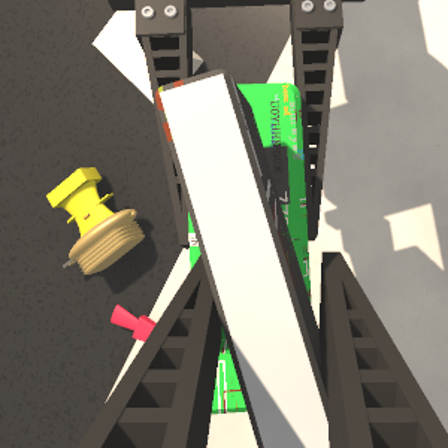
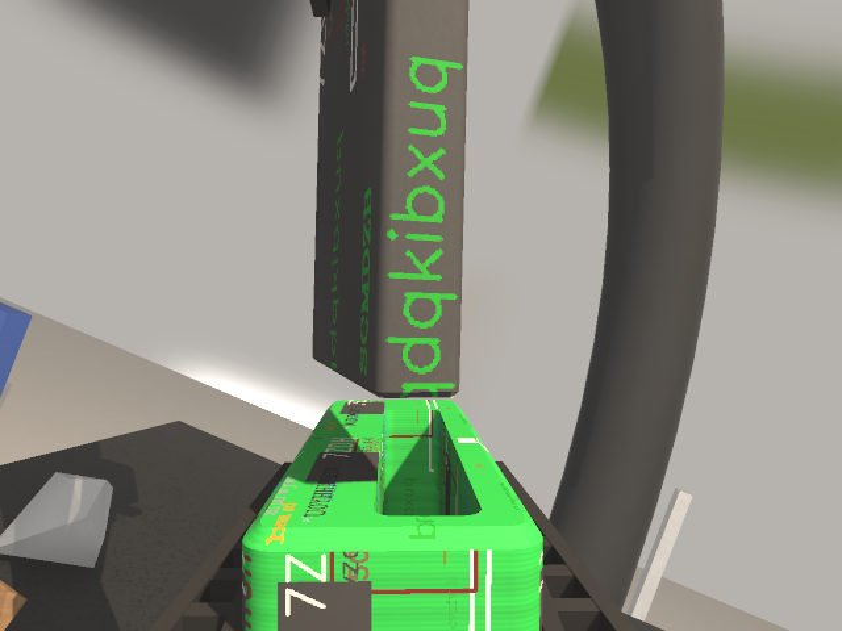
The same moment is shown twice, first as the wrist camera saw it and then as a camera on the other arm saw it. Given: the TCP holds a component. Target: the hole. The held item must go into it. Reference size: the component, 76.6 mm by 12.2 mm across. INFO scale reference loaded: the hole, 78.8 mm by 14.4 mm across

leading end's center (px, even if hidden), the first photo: (267, 229)
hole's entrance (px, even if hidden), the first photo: (233, 225)
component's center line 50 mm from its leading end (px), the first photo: (265, 259)
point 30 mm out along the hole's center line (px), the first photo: (229, 236)
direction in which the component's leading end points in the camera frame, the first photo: [-0.04, 0.07, 1.00]
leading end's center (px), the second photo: (364, 373)
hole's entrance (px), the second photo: (417, 444)
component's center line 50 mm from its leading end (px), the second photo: (370, 118)
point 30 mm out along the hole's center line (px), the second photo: (417, 291)
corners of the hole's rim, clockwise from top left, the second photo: (384, 409), (438, 409), (484, 515), (373, 516)
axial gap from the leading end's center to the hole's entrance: 14.0 mm
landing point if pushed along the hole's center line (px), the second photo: (363, 444)
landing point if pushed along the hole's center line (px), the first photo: (266, 225)

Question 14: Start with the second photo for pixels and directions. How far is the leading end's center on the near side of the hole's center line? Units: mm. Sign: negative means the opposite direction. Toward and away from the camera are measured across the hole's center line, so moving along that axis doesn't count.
-0.6

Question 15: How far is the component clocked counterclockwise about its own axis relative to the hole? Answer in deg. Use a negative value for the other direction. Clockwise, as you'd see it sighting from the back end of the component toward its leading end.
+14

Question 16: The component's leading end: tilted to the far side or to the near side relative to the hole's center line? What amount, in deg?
near side, 1°

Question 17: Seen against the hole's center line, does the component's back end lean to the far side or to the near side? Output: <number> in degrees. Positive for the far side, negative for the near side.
+1

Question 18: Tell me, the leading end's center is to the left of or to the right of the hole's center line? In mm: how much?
left, 10.4 mm

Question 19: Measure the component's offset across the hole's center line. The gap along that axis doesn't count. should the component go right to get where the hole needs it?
yes

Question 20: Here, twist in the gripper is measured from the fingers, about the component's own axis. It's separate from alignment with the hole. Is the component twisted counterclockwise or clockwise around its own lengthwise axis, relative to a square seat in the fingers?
counterclockwise

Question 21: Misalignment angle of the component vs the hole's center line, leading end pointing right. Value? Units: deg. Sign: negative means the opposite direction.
-1

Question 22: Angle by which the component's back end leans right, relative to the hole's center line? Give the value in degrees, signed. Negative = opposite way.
+1

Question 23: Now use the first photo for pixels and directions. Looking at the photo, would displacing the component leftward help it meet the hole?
Yes

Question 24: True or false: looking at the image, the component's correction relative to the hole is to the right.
False

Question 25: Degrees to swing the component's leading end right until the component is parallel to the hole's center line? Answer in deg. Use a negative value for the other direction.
-1
